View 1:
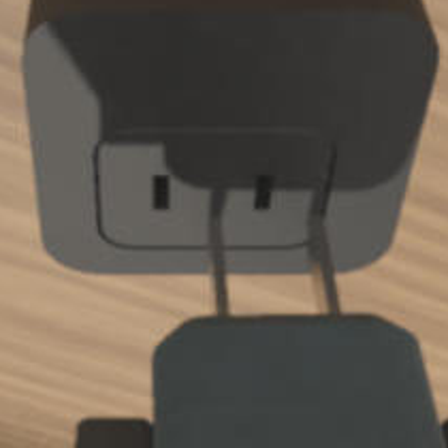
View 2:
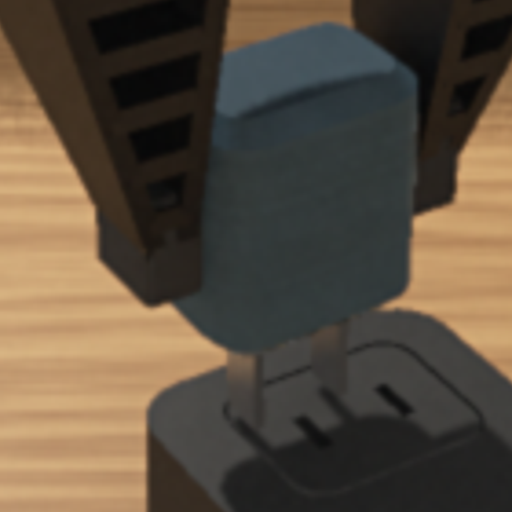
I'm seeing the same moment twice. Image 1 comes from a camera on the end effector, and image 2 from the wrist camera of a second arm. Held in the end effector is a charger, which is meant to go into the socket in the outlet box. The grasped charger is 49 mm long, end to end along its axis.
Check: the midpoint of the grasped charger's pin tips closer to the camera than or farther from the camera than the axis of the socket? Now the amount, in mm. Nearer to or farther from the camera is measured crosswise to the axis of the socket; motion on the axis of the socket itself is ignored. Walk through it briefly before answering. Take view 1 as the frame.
View 1: tip at (263, 228), socket at (212, 192)
View 2: tip at (287, 401), socket at (353, 415)
Let g be the gap along the axis, d the offset away from view 1's camera, and s the offset to the right in view 1
s ≈ 6.0 mm
In view 1 it looks 4.7 mm out along the axis: 0.79 g + 0.61 d - 0.02 s = 4.7
In view 2 it looks -8.6 mm across the axis (right is positive): -0.68 d - 0.73 s = -8.6
Solving: g = 1.3 mm, d = 6.2 mm
=> 6.2 mm farther
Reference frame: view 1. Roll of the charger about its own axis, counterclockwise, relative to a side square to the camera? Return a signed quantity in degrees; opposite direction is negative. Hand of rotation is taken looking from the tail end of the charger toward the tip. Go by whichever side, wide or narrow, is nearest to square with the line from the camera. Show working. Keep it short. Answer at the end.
Across its tip, its midline runs from (207, 229) to (319, 227)
Square to the camera, that would run from (208, 234) to (320, 222)
So it's rolled about 9° clockwise
=> -9
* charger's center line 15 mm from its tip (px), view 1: (278, 342)
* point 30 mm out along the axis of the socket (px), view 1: (228, 441)
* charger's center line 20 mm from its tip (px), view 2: (287, 273)
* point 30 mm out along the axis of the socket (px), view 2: (365, 222)
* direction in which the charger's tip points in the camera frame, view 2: [0.02, 0.83, 0.56]
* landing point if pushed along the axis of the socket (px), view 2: (287, 409)
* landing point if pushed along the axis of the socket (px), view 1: (262, 219)
